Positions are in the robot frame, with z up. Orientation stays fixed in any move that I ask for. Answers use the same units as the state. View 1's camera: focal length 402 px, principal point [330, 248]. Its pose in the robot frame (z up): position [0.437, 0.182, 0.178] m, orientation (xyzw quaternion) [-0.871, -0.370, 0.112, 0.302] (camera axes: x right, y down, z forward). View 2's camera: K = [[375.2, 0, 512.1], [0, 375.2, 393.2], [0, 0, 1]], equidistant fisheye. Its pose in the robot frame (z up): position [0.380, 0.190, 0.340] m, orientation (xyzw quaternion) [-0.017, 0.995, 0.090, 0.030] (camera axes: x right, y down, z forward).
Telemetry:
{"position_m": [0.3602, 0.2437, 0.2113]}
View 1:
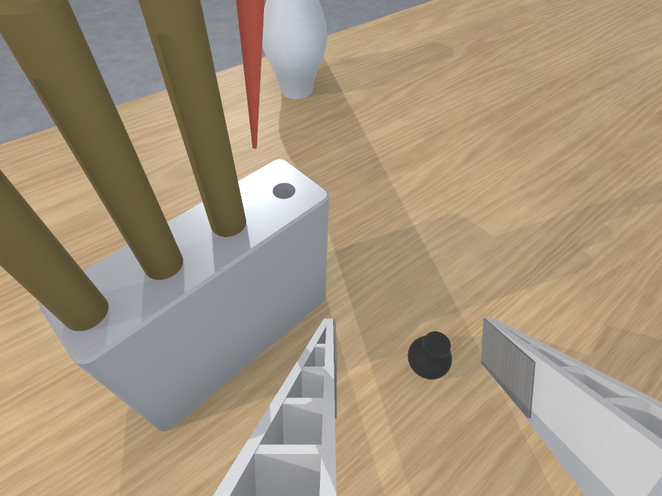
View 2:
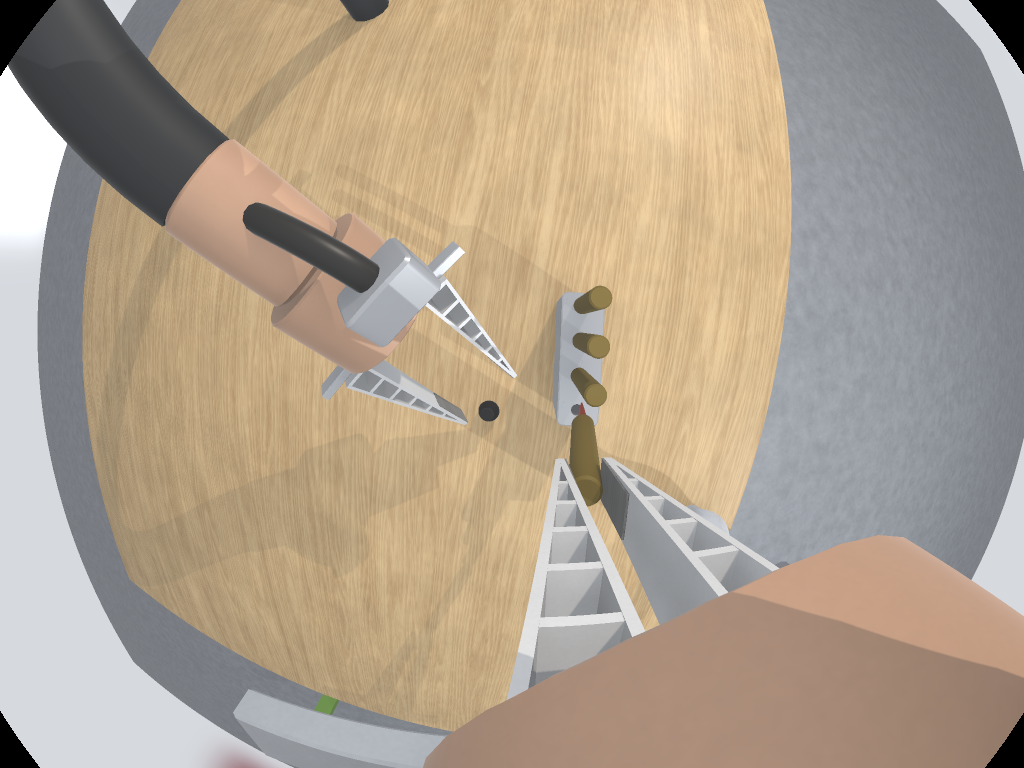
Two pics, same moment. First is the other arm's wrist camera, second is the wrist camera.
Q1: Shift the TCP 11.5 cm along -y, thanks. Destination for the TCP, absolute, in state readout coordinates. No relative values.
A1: [0.3602, 0.1287, 0.2113]
